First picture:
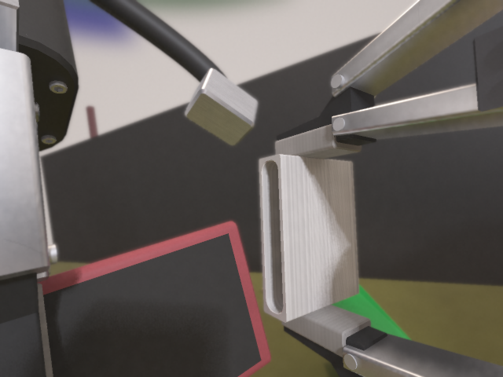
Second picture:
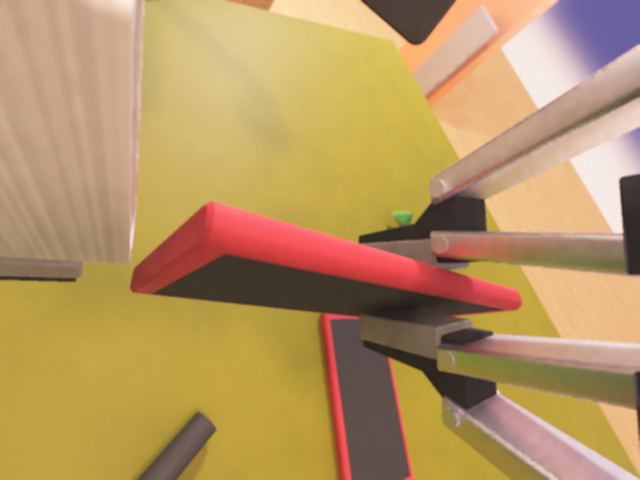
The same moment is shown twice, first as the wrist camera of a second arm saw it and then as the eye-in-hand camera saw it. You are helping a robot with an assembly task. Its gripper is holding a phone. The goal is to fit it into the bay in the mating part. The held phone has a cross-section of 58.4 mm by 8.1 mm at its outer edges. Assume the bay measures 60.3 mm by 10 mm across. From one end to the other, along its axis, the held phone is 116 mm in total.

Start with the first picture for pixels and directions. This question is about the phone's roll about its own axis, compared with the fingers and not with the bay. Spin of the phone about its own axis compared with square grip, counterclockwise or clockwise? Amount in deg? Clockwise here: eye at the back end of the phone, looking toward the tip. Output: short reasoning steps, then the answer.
Across its tip, its midline runs from (232, 222) to (267, 357)
Square in the fingers, that would run from (227, 225) to (275, 361)
So it's rolled about 12° clockwise
=> clockwise, 12°
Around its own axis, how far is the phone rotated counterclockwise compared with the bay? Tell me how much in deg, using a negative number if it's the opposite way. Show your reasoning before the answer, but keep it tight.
Across its tip, its midline runs from (232, 222) to (267, 357)
Matched to the bay, that would run from (236, 222) to (263, 353)
So it's rolled about 7° counterclockwise
=> +7
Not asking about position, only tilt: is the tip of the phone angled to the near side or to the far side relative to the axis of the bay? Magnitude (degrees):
near side, 6°
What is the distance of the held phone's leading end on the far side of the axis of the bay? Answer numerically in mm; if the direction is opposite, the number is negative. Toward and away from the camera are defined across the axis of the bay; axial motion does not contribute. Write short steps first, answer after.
The first picture: tip at (250, 289), bay at (271, 235)
The second picture: tip at (158, 257), bay at (134, 163)
Let g be the gap along the axis, d the offset away from the first picture's camera, and s the offset downward in the first picture
s ≈ 18.9 mm
In the first picture it looks 11.9 mm out along the axis: 0.78 g + 0.63 d - 0.07 s = 11.9
In the second picture it looks 19.5 mm across the axis (down is positive): 0.95 d + 0.31 s = 19.5
Solving: g = 5.4 mm, d = 14.4 mm
=> +14.4
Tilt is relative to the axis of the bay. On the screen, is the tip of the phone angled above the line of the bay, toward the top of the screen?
Yes
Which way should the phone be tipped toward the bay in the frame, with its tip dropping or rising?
dropping
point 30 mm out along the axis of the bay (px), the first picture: (202, 244)
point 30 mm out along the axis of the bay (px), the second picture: (296, 191)
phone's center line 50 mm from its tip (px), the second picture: (330, 287)
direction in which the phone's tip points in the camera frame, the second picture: [-0.78, -0.21, -0.59]
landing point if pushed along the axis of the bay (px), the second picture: (128, 255)
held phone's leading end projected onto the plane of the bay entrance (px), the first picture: (260, 286)
